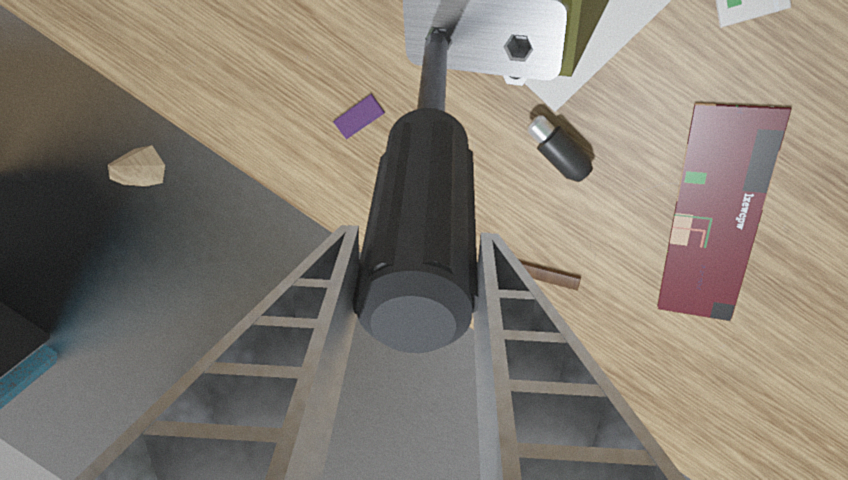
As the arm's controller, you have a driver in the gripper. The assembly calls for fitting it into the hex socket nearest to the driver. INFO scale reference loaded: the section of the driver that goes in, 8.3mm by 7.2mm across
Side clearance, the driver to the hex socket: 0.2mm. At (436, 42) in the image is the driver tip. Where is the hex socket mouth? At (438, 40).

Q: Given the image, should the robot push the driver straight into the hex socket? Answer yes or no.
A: No. Swing the driver's back end 18.2° to the left, pivoting on its tip. Roll it 4.2° anticlockwise, as seen from its back end. Then guide it straight in.
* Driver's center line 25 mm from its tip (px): (434, 71)
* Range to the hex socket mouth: 21.7 cm
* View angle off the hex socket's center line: 28.6°
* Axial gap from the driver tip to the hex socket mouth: 2.2 mm
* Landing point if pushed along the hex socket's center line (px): (438, 40)
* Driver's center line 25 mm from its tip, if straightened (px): (410, 70)
